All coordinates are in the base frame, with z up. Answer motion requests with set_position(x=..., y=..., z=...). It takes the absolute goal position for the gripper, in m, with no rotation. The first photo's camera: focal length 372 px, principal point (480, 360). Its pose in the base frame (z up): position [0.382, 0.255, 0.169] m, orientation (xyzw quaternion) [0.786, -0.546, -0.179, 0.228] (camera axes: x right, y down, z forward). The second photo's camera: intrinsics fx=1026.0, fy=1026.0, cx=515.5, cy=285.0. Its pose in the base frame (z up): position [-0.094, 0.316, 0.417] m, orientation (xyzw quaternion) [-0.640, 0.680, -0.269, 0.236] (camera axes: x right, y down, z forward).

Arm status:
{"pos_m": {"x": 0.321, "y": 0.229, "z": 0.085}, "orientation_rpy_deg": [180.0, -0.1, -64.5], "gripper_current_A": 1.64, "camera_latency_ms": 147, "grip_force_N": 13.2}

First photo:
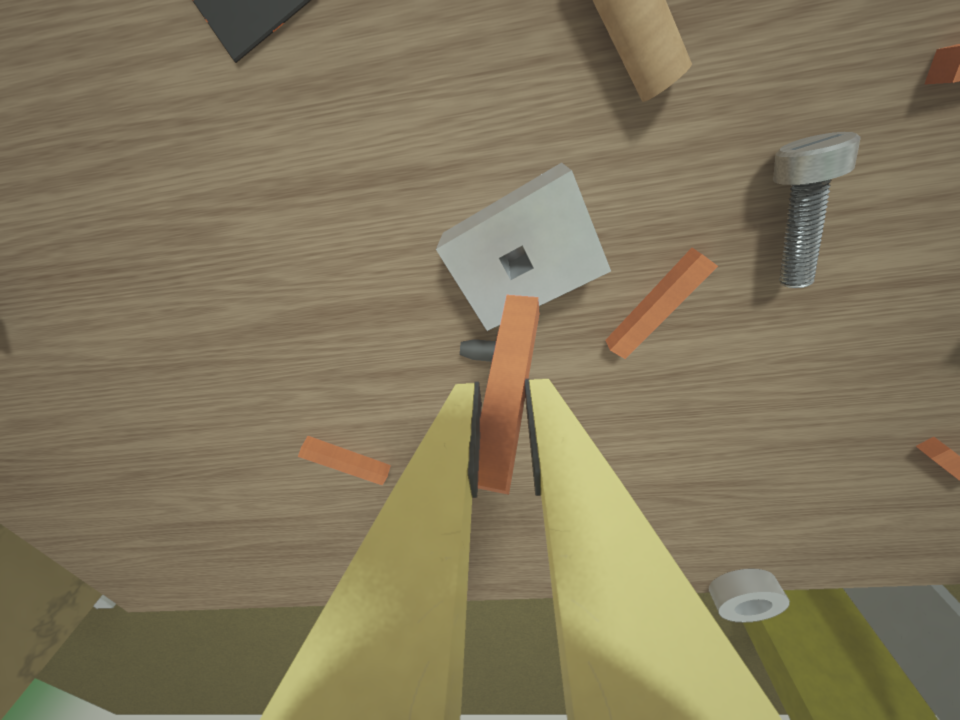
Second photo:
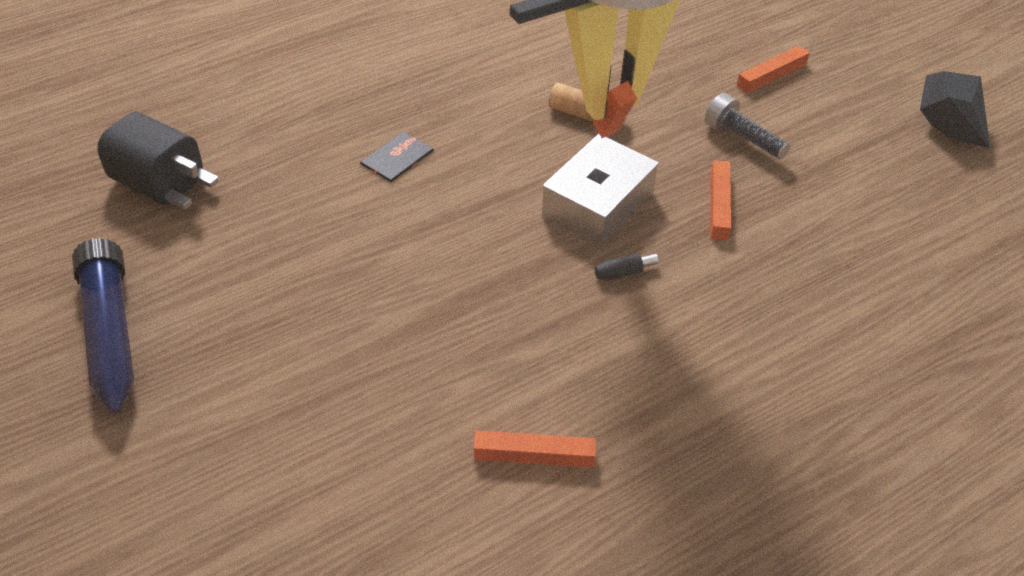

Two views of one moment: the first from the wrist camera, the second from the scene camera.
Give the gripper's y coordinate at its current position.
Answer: 0.229
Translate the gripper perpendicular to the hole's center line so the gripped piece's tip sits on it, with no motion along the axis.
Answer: set_position(x=0.322, y=0.230, z=0.085)
